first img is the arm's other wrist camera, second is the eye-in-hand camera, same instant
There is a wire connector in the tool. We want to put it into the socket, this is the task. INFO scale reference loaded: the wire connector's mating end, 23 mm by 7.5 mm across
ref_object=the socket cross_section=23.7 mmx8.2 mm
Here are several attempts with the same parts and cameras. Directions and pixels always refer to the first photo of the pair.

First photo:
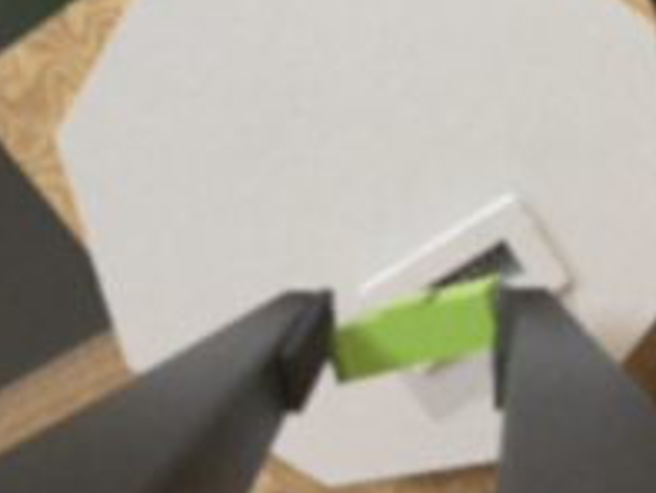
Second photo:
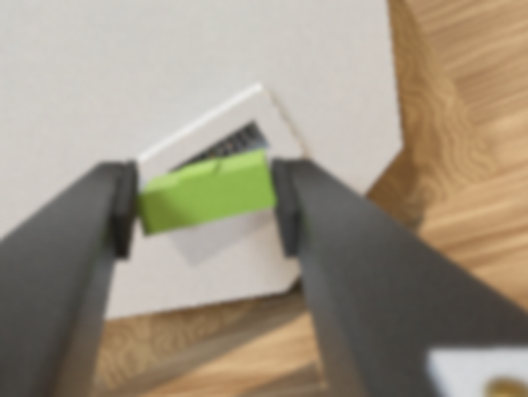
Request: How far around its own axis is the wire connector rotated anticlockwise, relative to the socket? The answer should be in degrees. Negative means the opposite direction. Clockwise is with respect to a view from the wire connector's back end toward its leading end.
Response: -16.6
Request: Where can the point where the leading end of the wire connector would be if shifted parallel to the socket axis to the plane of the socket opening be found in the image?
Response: (452, 261)

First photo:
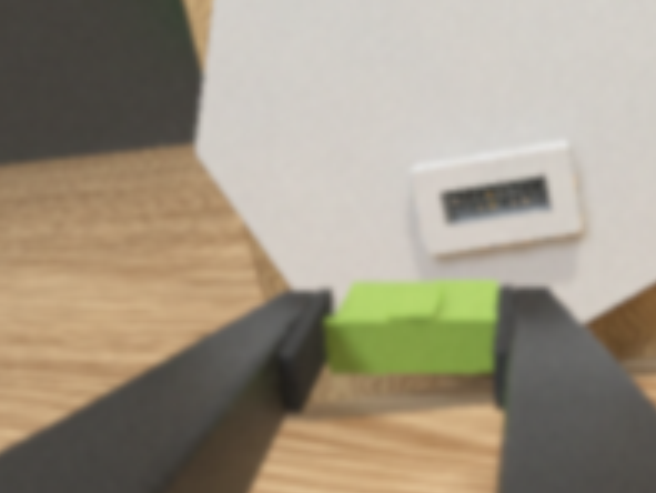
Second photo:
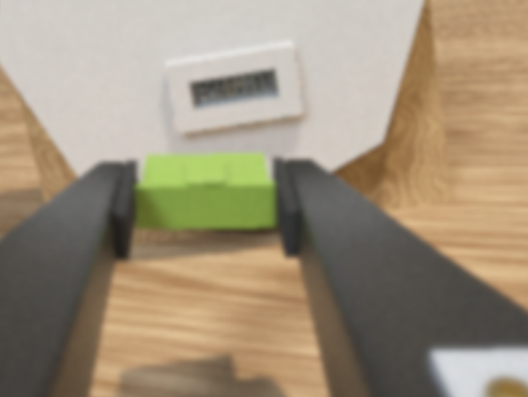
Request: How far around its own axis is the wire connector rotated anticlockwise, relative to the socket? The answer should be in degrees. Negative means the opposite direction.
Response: -9.3
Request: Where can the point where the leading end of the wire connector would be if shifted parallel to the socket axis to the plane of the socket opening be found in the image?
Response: (484, 213)
